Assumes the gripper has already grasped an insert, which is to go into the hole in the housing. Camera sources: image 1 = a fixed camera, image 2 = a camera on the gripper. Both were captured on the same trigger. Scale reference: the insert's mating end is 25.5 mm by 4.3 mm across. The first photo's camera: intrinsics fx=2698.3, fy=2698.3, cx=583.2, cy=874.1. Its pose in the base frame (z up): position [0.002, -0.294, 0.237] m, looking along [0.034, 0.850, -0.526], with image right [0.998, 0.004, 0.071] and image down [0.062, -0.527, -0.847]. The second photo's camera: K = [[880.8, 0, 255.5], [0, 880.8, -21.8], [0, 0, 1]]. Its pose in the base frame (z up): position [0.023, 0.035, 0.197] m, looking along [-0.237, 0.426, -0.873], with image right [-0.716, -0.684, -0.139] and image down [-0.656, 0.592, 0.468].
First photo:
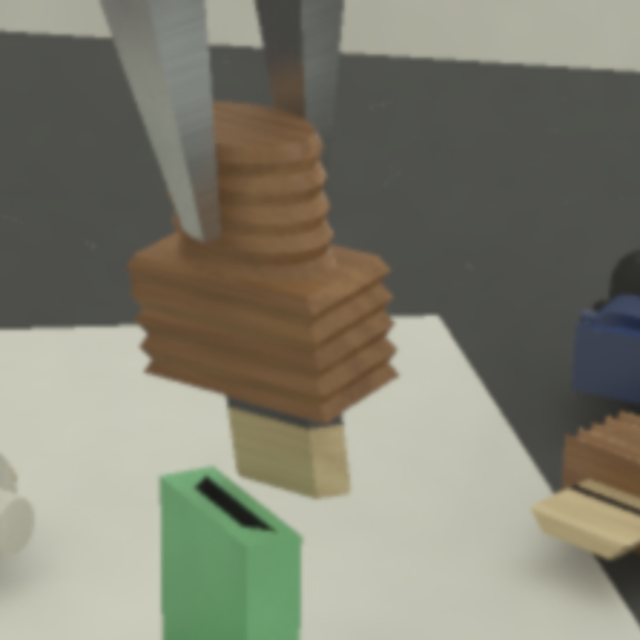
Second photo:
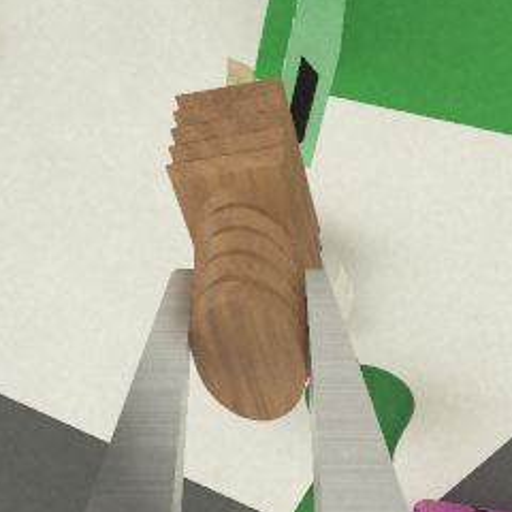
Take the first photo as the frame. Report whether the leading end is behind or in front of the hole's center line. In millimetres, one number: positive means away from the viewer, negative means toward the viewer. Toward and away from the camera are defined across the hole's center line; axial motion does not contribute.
5
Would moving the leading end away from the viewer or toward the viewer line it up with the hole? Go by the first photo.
toward
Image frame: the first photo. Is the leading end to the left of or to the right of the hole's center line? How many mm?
9 mm right
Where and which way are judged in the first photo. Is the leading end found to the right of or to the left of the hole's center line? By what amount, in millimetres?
9 mm right
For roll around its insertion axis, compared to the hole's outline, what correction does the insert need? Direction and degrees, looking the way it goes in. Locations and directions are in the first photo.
Clockwise 22°
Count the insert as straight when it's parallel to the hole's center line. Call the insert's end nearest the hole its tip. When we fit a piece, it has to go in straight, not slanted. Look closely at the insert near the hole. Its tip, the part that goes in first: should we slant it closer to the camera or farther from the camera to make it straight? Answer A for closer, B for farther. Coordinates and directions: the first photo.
A
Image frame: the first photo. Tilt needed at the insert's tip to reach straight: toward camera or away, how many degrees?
Toward, 4°
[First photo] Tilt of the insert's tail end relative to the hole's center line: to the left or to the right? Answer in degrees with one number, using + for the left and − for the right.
7
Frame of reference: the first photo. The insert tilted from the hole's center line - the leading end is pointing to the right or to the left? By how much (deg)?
7° right
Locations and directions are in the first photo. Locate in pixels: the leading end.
(285, 483)
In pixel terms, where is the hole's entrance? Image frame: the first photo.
(229, 505)
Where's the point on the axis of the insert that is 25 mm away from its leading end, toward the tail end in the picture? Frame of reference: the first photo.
(267, 347)
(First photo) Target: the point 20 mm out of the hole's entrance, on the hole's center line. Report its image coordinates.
(229, 393)
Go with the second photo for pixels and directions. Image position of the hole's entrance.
(300, 107)
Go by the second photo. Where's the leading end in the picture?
(251, 101)
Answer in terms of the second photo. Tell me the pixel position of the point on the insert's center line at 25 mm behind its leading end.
(251, 185)
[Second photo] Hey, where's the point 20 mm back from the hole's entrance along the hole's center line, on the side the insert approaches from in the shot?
(290, 169)
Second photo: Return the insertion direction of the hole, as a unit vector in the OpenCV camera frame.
[0.14, -0.47, 0.87]
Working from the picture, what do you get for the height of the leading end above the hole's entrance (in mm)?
2
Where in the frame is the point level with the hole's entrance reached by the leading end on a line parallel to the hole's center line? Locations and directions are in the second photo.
(253, 95)
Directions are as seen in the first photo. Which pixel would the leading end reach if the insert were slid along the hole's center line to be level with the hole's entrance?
(284, 495)
